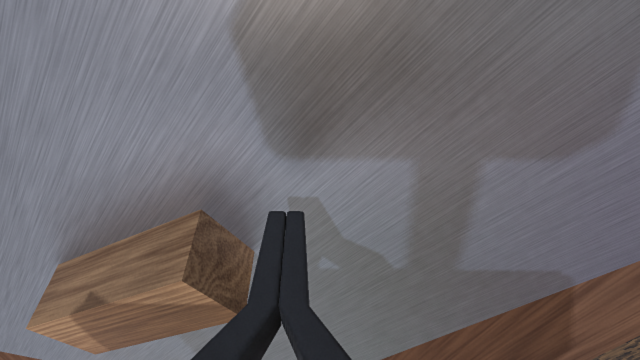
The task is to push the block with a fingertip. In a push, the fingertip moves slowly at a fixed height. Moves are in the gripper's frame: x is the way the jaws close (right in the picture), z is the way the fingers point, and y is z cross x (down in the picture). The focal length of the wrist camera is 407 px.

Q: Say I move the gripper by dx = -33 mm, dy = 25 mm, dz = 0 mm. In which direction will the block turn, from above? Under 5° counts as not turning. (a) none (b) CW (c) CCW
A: a

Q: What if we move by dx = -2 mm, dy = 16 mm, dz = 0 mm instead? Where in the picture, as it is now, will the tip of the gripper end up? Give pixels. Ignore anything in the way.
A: [284, 259]
